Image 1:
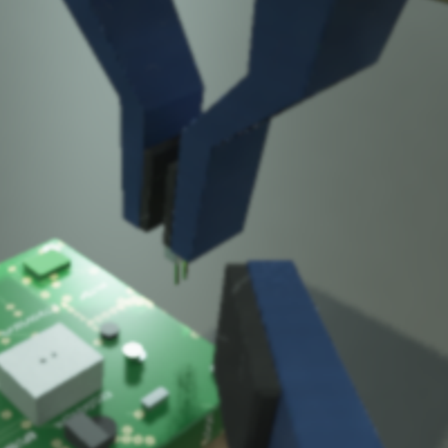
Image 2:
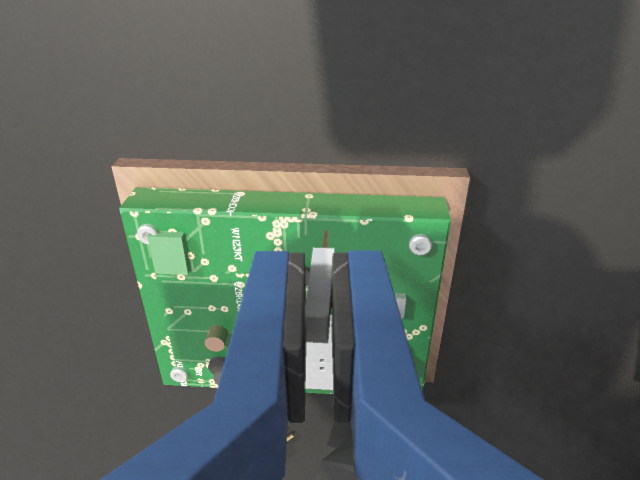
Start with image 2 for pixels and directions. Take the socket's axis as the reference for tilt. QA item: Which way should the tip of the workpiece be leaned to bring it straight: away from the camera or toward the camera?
The tip should be leaned 4° away from the camera.
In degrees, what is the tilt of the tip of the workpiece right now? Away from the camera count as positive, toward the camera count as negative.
-4°
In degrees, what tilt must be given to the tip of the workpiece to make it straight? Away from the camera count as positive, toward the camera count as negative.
+4°
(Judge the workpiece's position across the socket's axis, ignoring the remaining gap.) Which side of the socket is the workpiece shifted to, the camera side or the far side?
The camera side, 35.2 mm.
